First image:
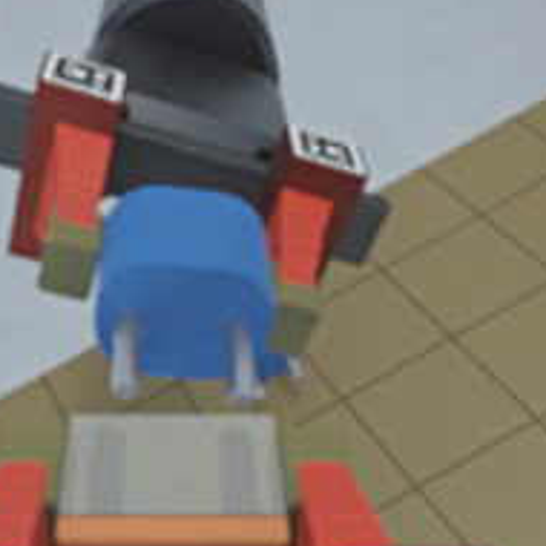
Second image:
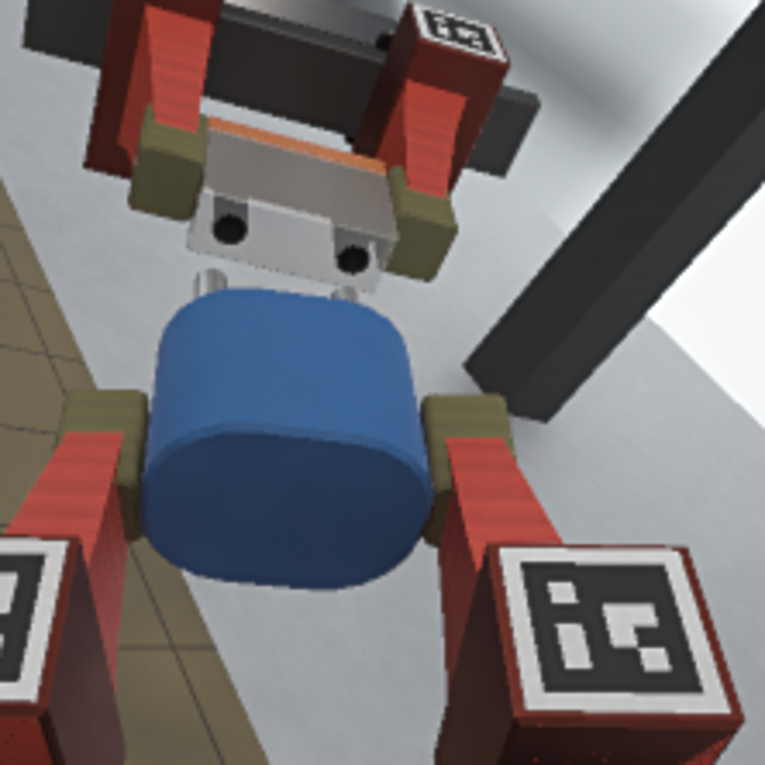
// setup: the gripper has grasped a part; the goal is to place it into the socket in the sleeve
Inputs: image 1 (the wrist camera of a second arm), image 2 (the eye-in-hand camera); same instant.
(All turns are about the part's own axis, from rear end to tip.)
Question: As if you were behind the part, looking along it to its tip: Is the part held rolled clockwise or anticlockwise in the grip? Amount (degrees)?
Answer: clockwise, 9°
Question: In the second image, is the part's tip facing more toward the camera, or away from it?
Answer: away
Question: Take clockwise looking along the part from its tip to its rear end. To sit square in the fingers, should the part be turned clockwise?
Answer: yes
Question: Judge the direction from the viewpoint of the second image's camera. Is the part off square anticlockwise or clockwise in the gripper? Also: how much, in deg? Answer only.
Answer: clockwise, 9°
